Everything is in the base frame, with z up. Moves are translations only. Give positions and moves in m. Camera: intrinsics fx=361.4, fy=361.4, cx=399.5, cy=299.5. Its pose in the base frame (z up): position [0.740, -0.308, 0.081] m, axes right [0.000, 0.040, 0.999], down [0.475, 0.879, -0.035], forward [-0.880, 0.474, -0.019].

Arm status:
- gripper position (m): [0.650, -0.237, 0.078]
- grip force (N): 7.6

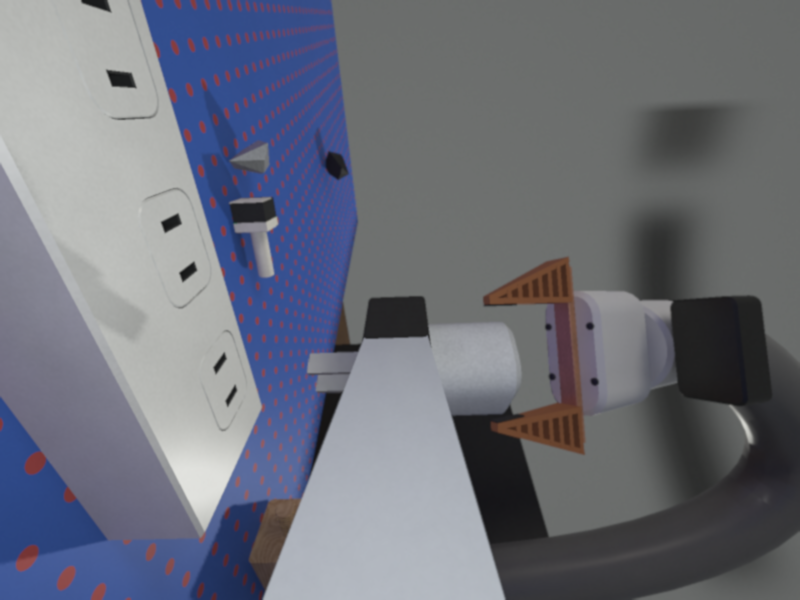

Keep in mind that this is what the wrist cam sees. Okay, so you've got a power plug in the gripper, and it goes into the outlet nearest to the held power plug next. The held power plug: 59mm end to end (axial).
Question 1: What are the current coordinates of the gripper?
[0.650, -0.237, 0.078]
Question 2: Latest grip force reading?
7.6 N
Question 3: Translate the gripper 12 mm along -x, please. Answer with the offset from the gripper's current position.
[-0.012, 0.000, 0.000]
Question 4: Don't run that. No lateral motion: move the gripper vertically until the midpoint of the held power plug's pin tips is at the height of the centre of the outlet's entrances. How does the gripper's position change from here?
[0.000, 0.000, -0.026]
